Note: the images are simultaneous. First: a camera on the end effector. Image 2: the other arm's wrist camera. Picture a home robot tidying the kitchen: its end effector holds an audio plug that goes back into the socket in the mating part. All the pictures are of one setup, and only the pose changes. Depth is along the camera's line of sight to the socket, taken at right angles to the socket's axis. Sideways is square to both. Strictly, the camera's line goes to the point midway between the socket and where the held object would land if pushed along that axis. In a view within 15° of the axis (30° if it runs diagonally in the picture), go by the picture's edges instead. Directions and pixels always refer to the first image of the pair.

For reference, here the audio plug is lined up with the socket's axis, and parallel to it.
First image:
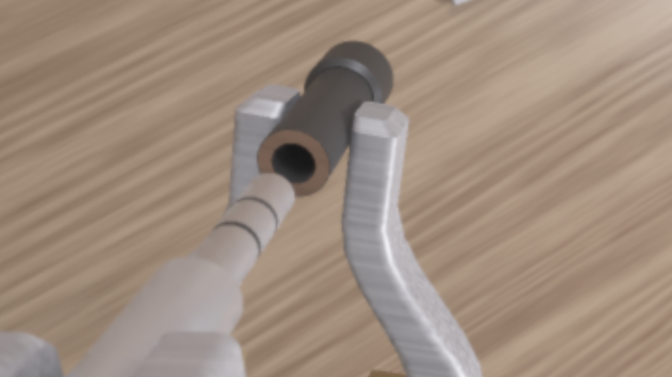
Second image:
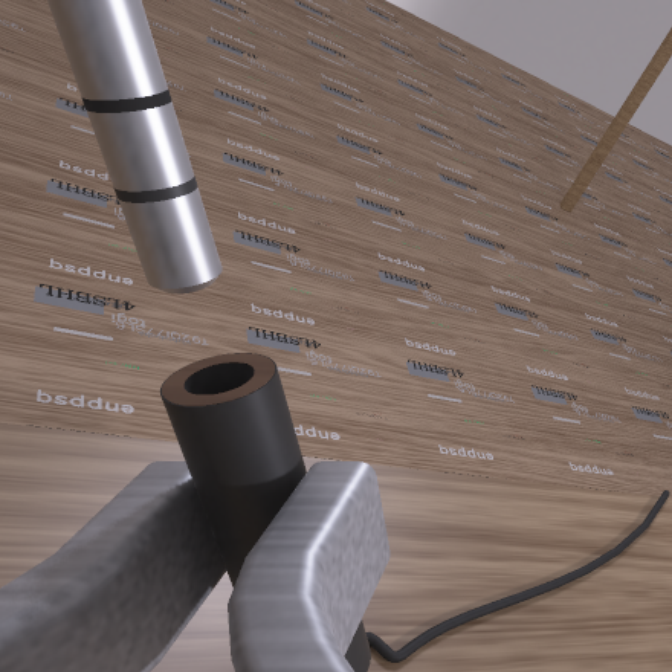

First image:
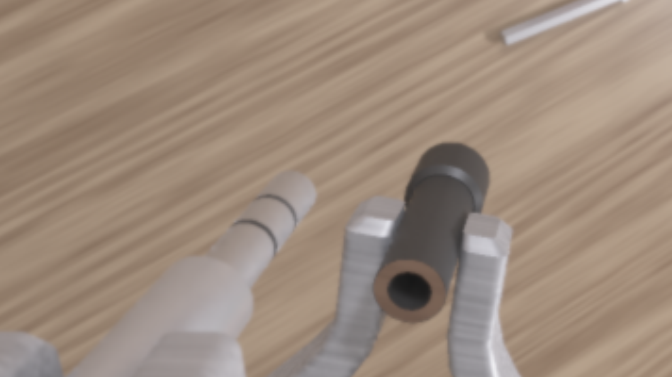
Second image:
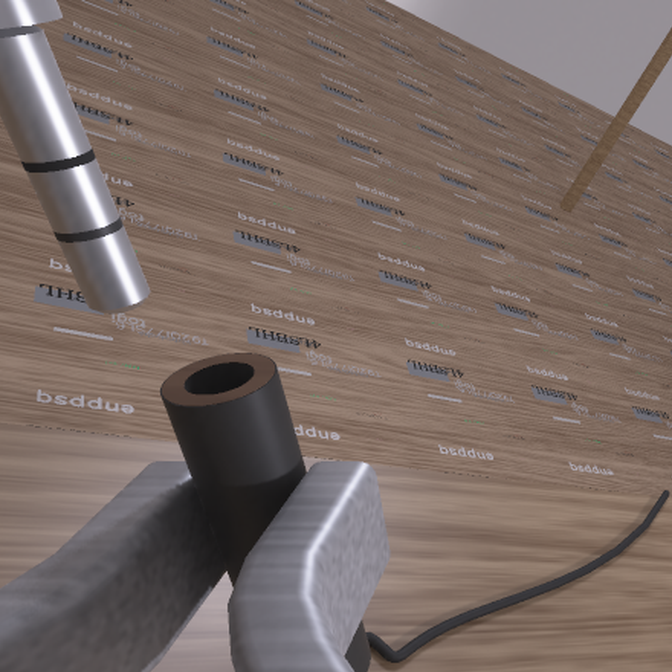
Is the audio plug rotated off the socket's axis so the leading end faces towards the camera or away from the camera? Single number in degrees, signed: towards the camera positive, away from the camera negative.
1.5
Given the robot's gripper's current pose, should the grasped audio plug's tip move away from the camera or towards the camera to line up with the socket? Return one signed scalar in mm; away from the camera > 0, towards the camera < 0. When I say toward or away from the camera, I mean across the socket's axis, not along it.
7.6

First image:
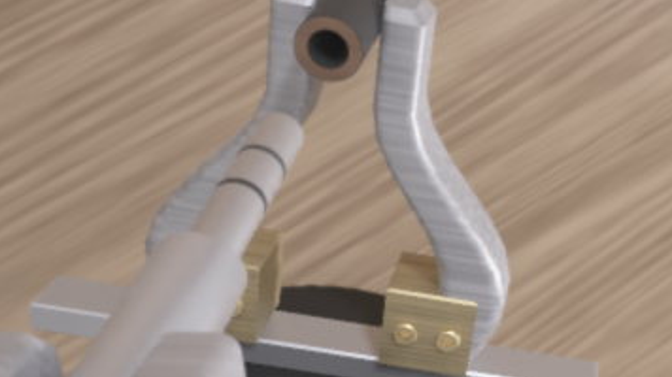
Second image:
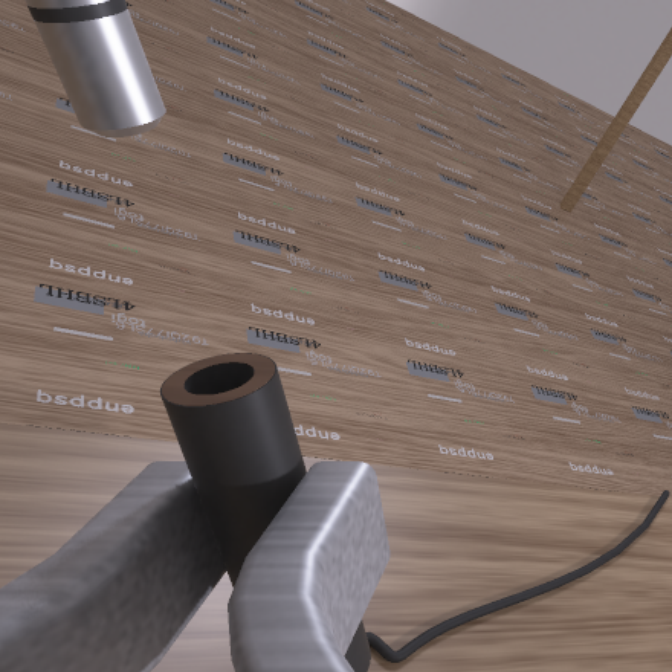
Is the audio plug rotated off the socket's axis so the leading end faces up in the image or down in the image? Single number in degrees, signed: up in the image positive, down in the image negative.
5.8
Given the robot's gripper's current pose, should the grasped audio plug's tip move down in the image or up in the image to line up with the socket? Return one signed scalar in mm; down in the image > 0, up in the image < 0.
-1.7

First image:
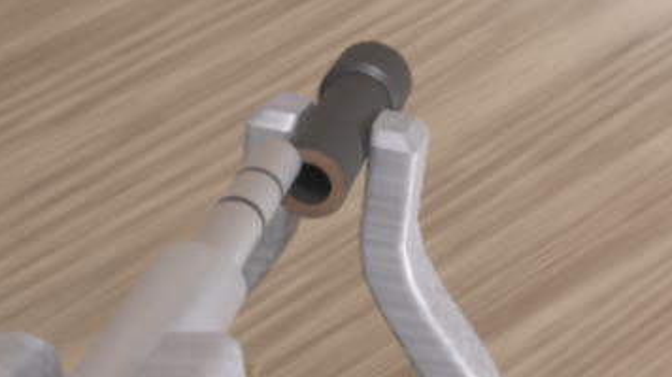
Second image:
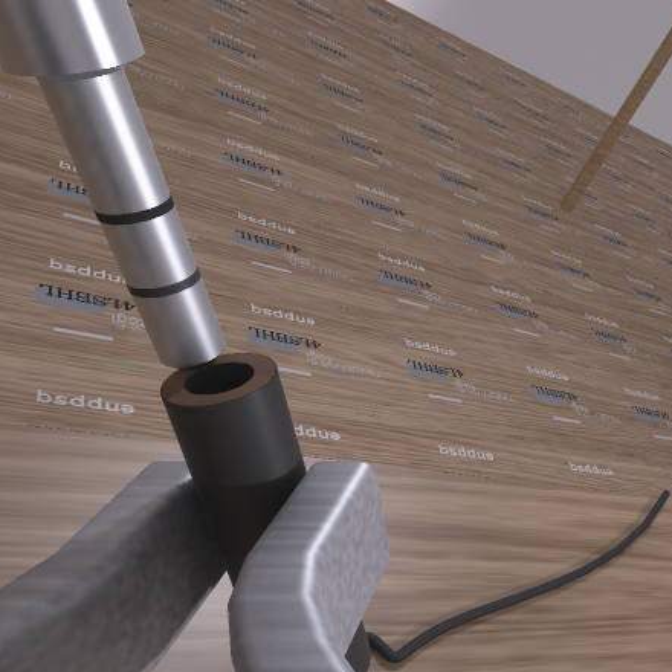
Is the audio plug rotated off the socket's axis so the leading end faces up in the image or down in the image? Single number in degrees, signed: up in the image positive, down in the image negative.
4.0
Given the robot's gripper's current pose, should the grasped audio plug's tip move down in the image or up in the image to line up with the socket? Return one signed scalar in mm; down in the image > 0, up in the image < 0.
4.3
